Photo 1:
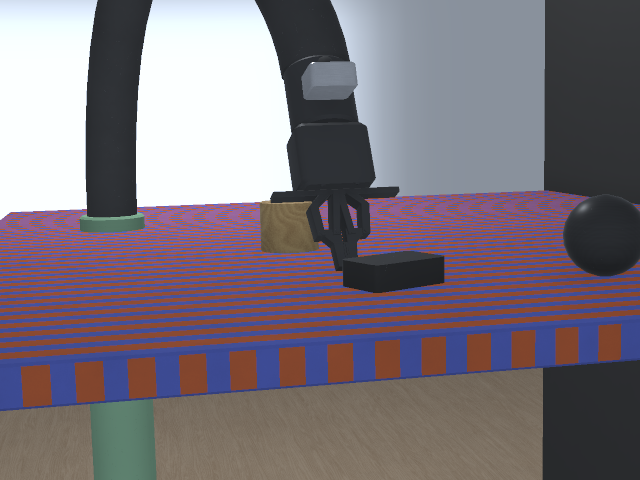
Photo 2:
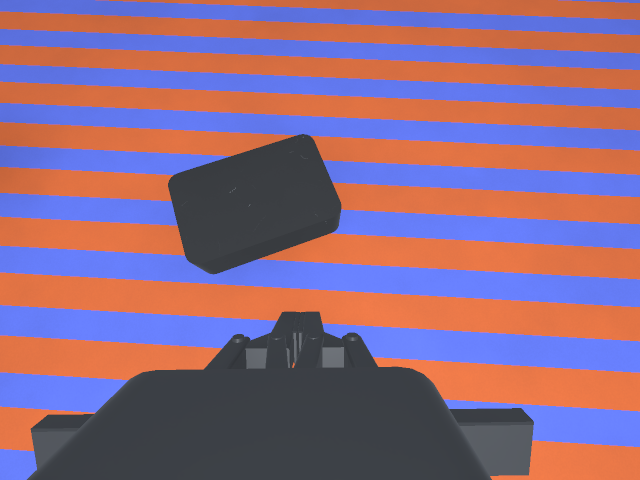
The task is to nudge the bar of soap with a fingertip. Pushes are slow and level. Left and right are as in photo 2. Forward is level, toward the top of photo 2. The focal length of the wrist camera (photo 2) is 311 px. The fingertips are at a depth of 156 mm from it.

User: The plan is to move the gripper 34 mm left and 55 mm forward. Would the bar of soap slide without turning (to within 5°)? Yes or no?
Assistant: No

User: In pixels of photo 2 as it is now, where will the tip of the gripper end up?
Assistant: (241, 223)

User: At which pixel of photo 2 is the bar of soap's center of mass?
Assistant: (258, 204)

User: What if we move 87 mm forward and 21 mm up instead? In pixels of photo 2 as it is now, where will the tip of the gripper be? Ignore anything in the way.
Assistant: (301, 151)

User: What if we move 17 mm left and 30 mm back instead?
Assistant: (263, 391)
